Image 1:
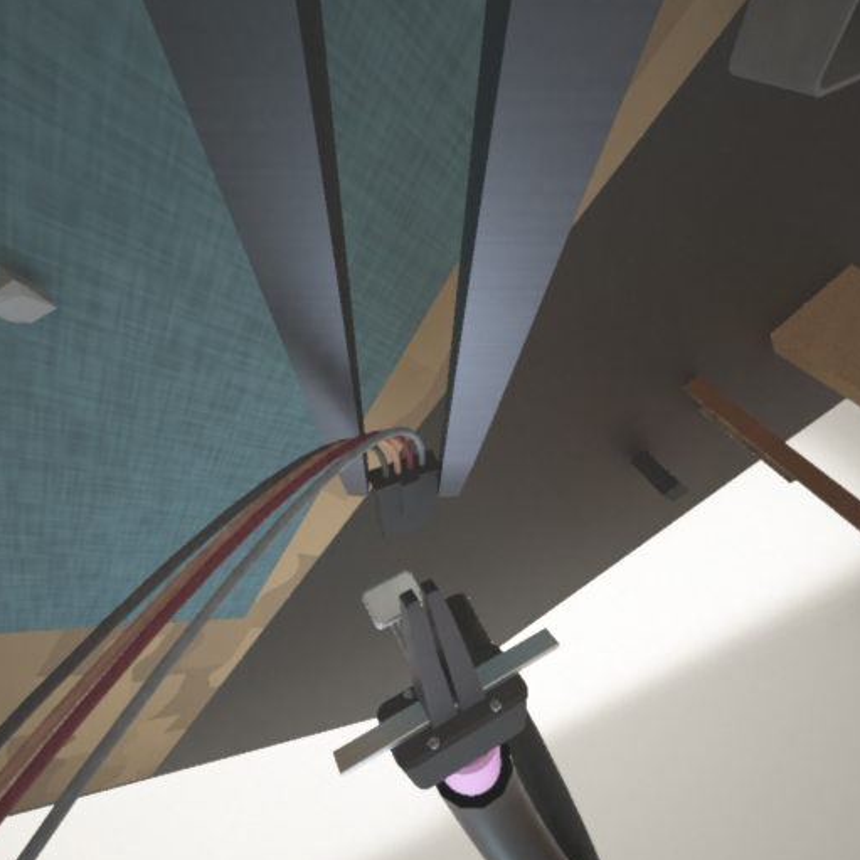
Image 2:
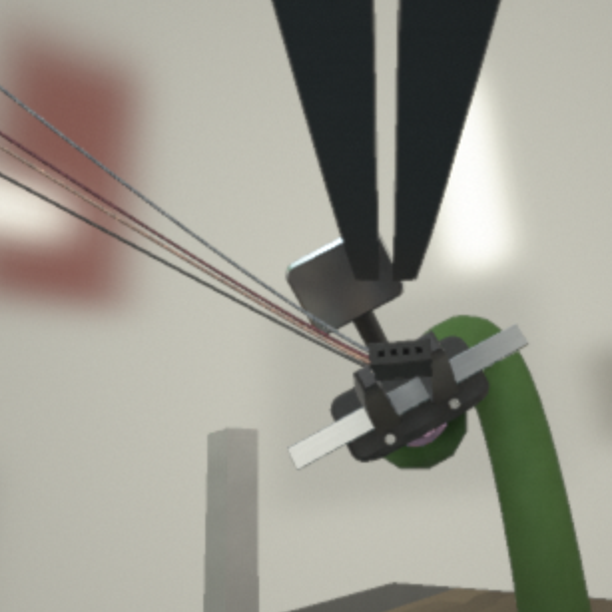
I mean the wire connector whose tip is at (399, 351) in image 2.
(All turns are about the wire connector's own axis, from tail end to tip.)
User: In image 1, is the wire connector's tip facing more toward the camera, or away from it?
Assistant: Away

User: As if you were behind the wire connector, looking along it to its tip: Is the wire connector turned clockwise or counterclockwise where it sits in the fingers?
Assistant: Counterclockwise
